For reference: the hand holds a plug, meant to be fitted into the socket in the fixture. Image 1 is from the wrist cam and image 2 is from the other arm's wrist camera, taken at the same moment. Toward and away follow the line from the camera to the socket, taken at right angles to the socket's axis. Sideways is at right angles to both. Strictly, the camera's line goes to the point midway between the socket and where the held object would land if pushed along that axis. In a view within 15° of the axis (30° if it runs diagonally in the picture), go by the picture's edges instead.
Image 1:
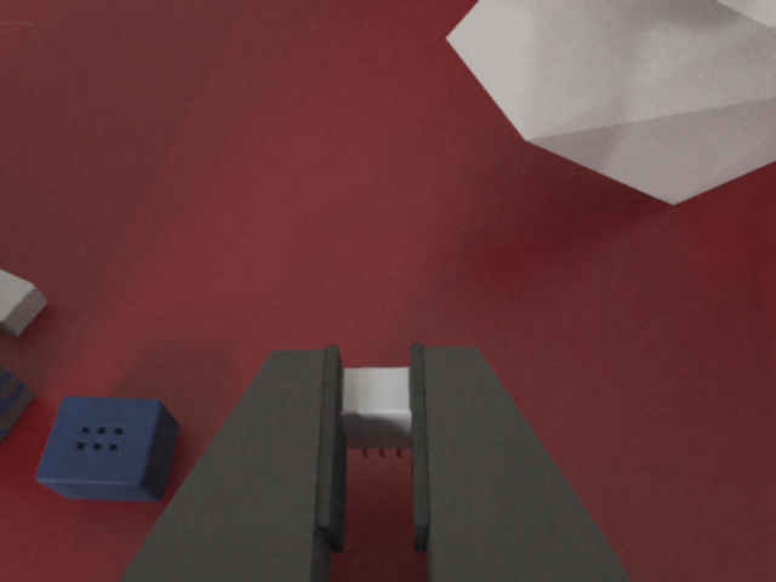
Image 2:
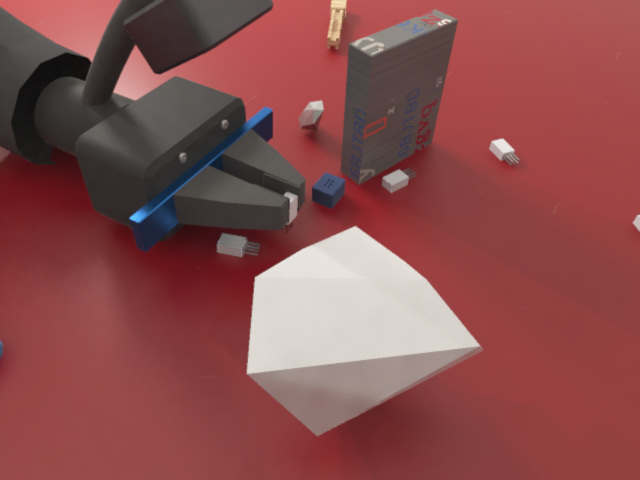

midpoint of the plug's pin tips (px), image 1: (382, 446)
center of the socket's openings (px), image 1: (99, 437)
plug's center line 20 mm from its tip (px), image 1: (376, 394)
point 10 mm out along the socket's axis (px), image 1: (72, 414)
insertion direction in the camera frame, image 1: [-0.01, 0.54, 0.84]
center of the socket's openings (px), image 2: (328, 183)
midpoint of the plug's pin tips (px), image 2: (287, 229)
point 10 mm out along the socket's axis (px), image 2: (329, 169)
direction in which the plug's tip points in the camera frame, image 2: [-0.06, 0.70, 0.71]
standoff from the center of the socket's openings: 0.0003 m
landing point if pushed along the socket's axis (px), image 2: (287, 229)
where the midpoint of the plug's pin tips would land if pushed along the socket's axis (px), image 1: (382, 447)
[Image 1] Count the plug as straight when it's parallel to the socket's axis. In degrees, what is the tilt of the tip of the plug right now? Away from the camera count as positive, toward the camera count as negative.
-1.8°
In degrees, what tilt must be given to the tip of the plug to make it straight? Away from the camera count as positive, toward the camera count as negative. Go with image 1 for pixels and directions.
+1.8°
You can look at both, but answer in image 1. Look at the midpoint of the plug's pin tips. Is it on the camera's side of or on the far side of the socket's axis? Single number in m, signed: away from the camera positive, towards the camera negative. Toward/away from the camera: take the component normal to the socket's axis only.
-0.0262
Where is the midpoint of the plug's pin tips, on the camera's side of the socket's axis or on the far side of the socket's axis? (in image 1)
camera's side
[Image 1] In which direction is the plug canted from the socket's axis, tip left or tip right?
right
